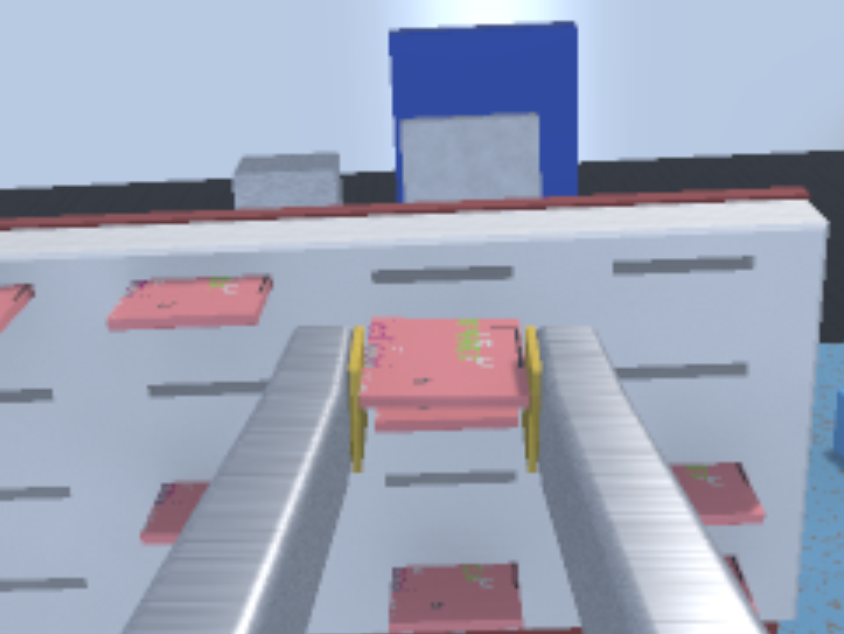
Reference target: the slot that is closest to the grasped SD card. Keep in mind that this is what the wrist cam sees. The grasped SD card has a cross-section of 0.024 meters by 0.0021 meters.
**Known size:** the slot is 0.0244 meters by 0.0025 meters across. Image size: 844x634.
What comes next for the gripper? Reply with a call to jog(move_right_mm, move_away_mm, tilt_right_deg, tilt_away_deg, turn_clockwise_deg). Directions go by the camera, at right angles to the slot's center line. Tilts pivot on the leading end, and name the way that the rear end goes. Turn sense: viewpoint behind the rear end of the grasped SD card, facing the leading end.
jog(-0.6, -3.3, 0, 0, -2)
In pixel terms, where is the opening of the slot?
(442, 274)
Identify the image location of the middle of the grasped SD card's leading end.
(445, 323)
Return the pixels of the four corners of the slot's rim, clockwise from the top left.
(371, 270), (512, 265), (512, 279), (372, 284)
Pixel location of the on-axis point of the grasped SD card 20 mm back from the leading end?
(444, 370)
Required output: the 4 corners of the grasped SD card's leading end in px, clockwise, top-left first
(371, 317), (518, 317), (518, 329), (371, 329)
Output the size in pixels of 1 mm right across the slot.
5.8
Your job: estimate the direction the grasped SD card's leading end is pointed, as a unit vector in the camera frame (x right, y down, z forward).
[0.00, -0.40, 0.92]
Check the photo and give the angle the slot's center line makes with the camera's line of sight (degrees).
18
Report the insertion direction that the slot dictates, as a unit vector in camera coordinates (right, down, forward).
[0.00, -0.40, 0.92]
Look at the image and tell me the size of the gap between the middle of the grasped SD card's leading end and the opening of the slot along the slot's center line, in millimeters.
15
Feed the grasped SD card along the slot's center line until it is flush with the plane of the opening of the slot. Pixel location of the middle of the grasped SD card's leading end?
(445, 292)
